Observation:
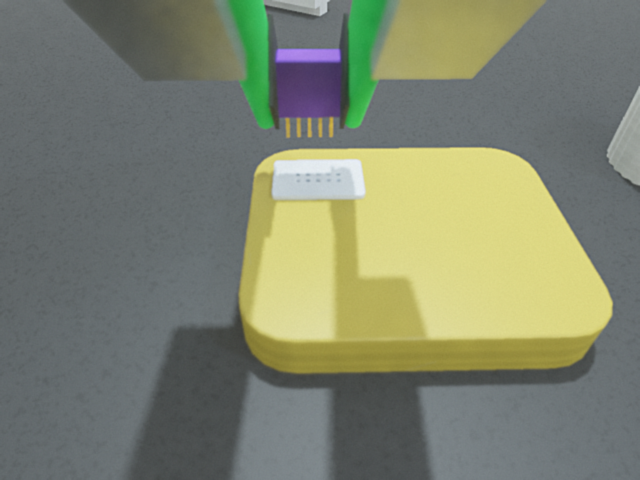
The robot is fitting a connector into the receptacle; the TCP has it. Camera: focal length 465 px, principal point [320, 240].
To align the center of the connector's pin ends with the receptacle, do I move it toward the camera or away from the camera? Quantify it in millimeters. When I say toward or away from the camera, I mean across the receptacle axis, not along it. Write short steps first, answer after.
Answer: Bottom at [309, 133], receptacle at [318, 177]
Gap along the axis ≈ 10.5 mm
Pushed straight in, it lands at [310, 169]
Its miss has a component of 7.7 px away from the camera
Scale that way ≈ 2.33 px/mm
Offset = 7.7 / 2.33 = 3.3 mm
=> Toward, 3.3 mm
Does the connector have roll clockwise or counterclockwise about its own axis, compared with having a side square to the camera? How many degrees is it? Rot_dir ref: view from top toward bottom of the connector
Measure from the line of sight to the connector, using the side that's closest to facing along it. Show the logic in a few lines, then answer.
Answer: Across its bottom, its midline runs from [286, 133] to [332, 133]
Square to the camera, that would run from [286, 133] to [332, 133]
So it's rolled about 0°
=> 0°
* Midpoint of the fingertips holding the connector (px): [309, 90]
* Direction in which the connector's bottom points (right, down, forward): [0.00, 0.72, 0.69]
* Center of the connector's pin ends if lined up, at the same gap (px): [318, 140]
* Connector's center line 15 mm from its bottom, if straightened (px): [308, 72]
